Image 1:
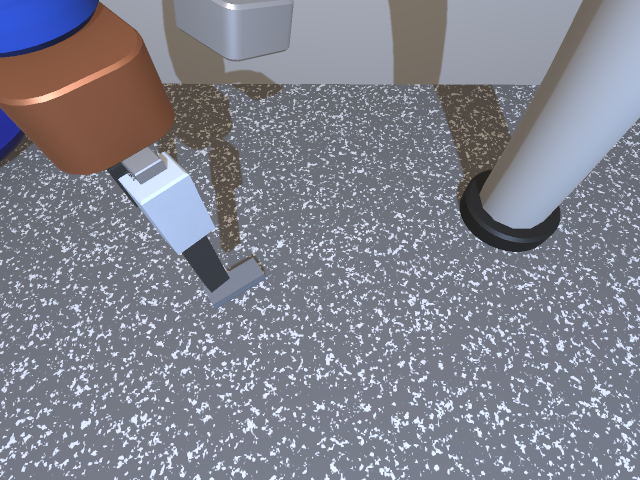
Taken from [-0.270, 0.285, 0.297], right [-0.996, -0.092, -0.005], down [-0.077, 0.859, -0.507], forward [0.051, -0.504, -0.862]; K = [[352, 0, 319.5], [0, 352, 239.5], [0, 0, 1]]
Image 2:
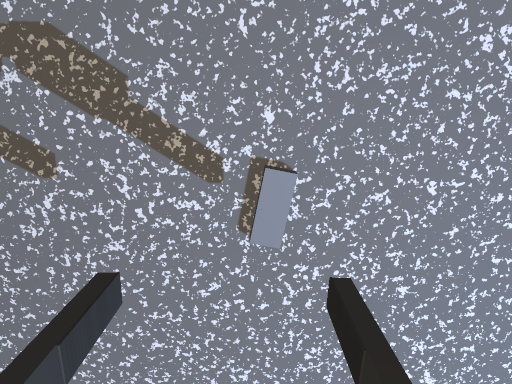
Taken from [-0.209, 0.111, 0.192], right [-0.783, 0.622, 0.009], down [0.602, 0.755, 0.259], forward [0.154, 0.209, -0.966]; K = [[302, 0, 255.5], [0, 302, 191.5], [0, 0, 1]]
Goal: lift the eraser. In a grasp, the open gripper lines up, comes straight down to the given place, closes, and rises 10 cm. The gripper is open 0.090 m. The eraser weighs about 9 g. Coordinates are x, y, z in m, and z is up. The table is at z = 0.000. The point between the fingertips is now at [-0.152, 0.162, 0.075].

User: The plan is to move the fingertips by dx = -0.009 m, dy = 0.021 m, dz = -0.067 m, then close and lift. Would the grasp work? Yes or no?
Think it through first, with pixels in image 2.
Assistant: Open fingertips: [196, 243] and [333, 247]
Their height above the table: 0.008 m
Way in: clear.
The fingers overlap it by 0.003 m from their tips.
Width at the pads: 0.020 m
Once gripped, the pads press on it about 5° from head-on.
Weight: about 9 g
Center of mass: [272, 207], 0.023 m horizontally from the middle of where it's gripped
The pads can hold that.
Answer: Yes

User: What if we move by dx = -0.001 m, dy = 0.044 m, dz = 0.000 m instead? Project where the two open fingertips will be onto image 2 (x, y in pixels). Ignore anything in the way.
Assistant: [191, 351] and [383, 354]

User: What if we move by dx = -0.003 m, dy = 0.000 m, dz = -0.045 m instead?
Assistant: [158, 239] and [313, 243]
